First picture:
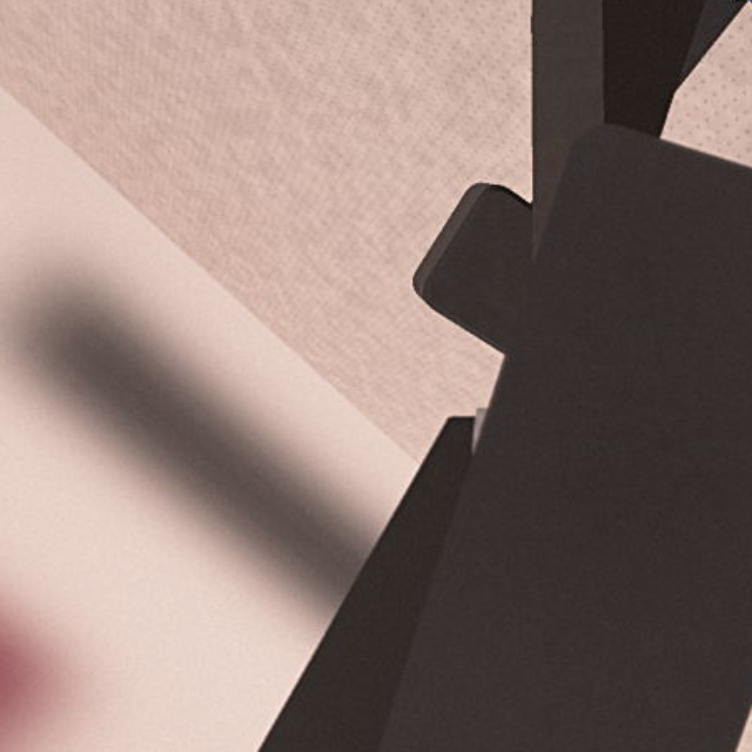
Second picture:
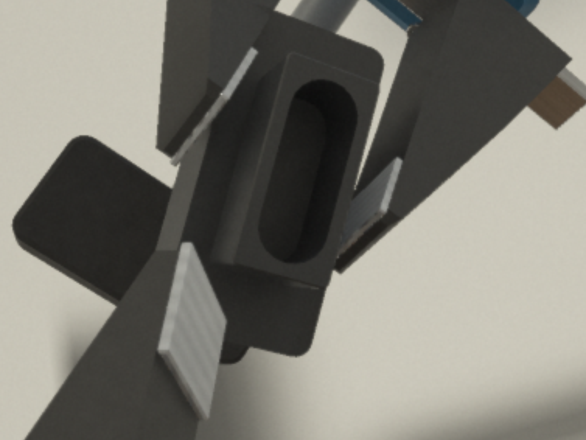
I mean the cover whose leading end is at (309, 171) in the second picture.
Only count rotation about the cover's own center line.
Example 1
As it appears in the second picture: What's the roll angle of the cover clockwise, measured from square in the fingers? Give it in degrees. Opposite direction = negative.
-18
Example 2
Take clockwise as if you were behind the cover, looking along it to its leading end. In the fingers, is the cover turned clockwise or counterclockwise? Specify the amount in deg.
Clockwise, 18°
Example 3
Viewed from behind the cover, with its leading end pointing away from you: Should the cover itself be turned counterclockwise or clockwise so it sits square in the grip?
Counterclockwise
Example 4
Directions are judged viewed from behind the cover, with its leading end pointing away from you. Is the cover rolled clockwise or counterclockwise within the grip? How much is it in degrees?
Clockwise, 18°
